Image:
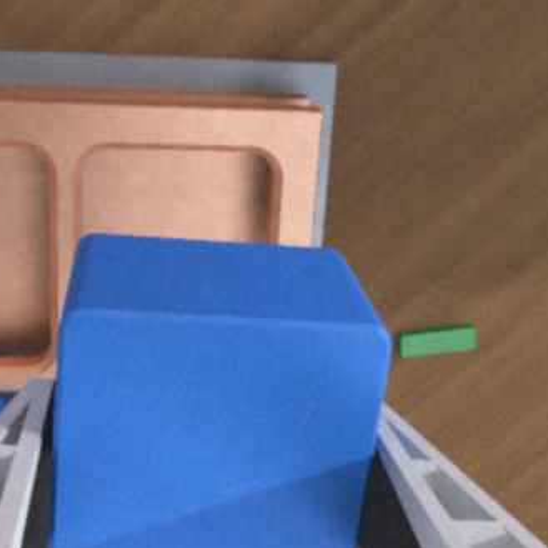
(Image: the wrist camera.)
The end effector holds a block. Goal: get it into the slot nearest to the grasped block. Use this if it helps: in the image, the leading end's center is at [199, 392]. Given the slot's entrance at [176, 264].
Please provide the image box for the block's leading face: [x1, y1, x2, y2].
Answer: [66, 235, 340, 529]
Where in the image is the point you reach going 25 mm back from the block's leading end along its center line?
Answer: [209, 482]
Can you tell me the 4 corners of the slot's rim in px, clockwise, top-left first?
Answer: [80, 149], [277, 154], [262, 367], [81, 369]
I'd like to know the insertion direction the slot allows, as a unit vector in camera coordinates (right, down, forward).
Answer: [-0.13, -0.32, 0.94]
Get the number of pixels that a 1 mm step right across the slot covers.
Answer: 4.0
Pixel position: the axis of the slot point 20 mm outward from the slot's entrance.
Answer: [182, 294]
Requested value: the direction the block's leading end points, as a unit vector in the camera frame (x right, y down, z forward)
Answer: [-0.10, -0.32, 0.94]
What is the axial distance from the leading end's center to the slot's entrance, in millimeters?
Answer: 90 mm
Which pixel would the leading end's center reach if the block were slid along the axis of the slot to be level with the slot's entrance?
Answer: [167, 218]
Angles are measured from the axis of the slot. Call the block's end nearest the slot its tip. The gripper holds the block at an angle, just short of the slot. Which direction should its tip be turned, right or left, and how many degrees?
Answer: Left, 2 degrees
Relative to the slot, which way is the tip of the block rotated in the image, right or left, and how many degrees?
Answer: Right, 2 degrees
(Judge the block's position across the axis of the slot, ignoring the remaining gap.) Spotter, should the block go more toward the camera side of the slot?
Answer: No
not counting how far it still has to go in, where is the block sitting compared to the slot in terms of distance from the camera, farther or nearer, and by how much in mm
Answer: nearer, 12 mm
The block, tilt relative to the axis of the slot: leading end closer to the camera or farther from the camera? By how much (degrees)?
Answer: Farther, 1°
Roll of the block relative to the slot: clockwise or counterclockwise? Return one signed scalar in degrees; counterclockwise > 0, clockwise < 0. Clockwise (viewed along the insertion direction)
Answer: -3
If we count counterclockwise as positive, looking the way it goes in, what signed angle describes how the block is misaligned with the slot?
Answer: -3°
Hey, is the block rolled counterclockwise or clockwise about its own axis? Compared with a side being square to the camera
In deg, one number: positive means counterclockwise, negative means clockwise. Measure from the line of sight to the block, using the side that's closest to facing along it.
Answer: -11
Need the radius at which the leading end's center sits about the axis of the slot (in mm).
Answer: 12 mm
